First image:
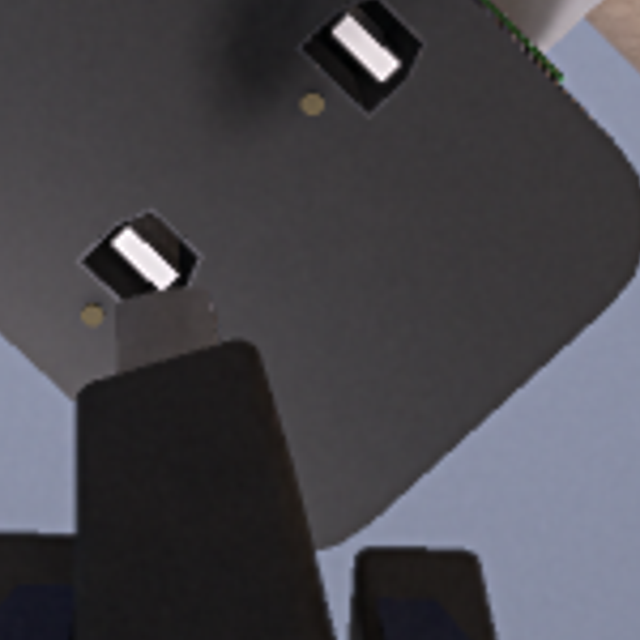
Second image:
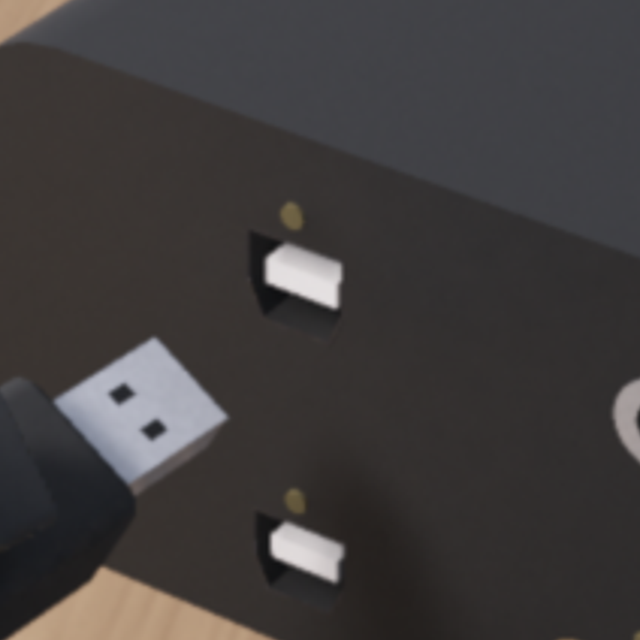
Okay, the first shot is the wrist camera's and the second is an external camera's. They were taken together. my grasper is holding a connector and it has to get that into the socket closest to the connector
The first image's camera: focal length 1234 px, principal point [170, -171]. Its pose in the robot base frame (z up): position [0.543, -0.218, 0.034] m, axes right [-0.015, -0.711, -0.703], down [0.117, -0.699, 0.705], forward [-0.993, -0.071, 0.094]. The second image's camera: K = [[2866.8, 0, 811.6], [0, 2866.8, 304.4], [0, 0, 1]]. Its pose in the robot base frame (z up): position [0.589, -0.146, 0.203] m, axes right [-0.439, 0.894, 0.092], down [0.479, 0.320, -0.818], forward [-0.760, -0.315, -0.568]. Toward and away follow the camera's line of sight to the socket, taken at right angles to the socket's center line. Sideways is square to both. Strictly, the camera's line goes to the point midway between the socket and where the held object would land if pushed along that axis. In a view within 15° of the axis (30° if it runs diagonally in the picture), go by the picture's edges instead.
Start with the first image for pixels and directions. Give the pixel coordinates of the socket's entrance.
[144, 263]

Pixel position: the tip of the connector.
[172, 331]

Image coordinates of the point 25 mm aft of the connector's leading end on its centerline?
[205, 584]

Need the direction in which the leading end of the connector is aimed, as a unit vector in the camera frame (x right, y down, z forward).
[-0.08, -0.20, 0.98]

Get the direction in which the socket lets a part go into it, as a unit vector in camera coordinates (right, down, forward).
[0.02, -0.12, 0.99]

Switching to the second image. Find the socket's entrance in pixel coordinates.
[295, 288]

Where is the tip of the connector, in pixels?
[176, 400]

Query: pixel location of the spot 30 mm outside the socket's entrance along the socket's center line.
[46, 493]

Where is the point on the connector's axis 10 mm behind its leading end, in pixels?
[78, 465]

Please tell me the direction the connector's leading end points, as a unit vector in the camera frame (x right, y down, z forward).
[0.55, -0.44, 0.71]

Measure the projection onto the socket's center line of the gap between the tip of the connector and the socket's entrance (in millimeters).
14 mm

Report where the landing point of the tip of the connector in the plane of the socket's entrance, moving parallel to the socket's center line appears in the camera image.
[283, 312]

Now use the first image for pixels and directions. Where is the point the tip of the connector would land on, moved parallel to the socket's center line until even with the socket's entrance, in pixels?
[174, 251]

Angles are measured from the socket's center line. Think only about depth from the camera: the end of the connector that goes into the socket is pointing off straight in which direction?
Toward the camera

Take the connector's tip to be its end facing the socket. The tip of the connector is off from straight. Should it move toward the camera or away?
away

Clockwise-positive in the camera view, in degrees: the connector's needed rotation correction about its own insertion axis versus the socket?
-29.4°

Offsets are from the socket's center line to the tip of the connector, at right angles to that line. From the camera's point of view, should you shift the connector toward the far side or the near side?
The far side

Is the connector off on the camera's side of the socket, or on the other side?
the camera's side

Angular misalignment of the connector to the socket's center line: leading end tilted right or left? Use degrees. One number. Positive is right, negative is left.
-5.4

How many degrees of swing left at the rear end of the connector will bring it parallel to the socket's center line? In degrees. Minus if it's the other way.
+5.4
